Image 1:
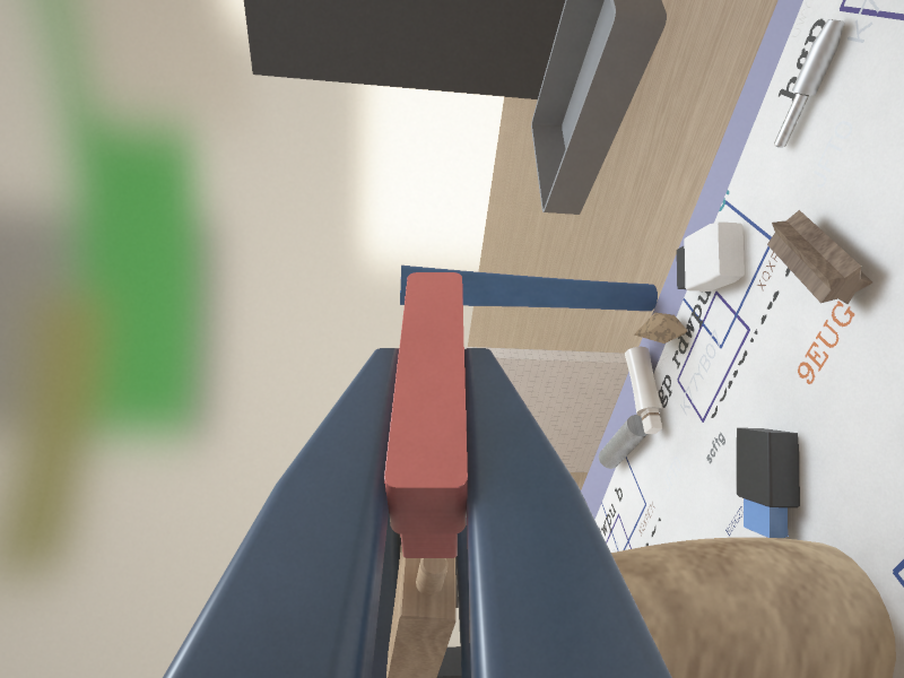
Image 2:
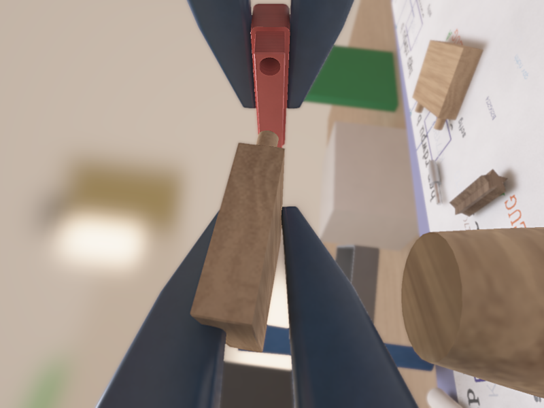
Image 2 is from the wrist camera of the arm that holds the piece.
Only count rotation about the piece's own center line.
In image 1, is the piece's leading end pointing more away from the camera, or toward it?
toward

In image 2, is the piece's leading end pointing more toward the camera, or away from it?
away
